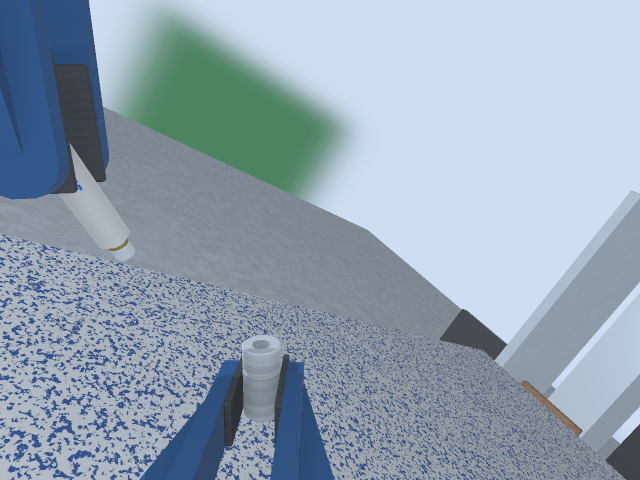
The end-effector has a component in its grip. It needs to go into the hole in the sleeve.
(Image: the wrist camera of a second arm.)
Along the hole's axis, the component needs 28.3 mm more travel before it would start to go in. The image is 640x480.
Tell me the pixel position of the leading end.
(126, 254)
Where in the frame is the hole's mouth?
(261, 343)
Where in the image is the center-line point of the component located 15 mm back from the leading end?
(93, 209)
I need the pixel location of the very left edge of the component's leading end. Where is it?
(116, 258)
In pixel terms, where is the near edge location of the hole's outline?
(263, 348)
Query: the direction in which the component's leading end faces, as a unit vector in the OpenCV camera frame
[0.20, 0.74, 0.64]
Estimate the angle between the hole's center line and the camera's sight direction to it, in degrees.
60
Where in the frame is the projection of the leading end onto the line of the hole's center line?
(260, 251)
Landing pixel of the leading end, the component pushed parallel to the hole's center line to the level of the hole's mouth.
(136, 351)
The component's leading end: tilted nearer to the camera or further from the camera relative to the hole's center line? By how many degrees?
21° further
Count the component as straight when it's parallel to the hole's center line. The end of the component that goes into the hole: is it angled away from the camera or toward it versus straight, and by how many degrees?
Away from the camera, 21°
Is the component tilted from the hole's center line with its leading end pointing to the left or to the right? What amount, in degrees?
20° right
